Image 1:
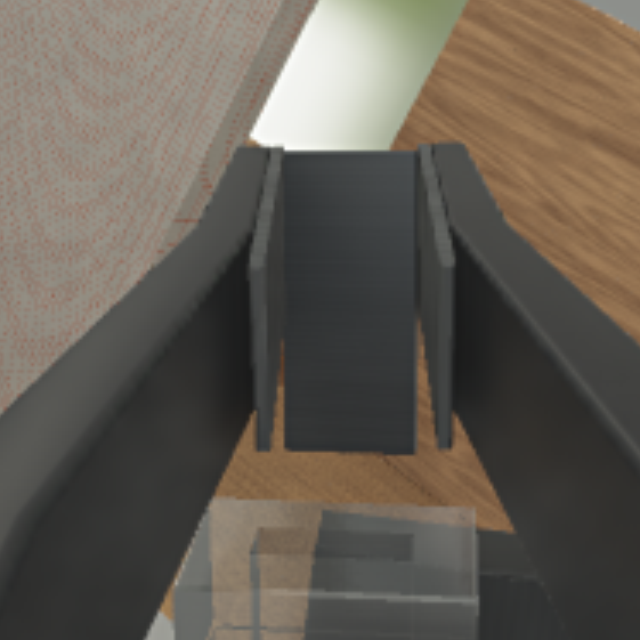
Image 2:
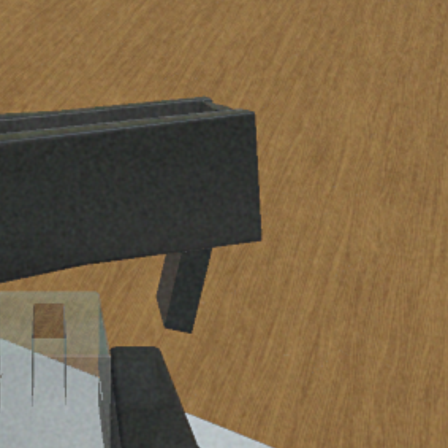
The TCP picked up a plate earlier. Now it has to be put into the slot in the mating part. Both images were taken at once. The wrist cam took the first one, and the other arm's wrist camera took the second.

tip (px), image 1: (351, 448)
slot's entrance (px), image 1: (332, 544)
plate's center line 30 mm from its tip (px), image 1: (351, 203)
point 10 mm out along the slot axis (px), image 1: (331, 456)
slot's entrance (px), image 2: (49, 319)
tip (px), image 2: (172, 315)
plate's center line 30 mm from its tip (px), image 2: (213, 144)
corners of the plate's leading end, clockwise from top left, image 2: (155, 297), (180, 303), (191, 334), (163, 328)
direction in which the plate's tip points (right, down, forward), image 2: [-0.20, 0.97, 0.14]
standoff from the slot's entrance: 0.9 mm
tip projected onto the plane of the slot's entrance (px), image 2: (172, 320)
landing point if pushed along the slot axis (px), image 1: (351, 455)

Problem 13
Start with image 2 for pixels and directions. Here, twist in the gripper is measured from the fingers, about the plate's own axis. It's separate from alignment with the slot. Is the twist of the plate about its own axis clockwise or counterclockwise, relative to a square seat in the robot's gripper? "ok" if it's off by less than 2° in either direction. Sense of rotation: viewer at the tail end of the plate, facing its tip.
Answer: clockwise

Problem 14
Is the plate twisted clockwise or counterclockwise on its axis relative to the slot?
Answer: clockwise

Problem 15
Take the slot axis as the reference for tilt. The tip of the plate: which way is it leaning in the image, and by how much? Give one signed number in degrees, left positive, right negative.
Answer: 12°

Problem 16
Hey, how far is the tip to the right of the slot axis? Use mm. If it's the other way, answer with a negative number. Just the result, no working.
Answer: 21.1

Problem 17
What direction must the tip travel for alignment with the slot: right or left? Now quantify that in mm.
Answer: left, 21.1 mm

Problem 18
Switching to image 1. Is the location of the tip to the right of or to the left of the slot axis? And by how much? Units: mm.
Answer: right, 2.2 mm

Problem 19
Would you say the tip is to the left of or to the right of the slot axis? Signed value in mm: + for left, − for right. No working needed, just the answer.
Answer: -2.2
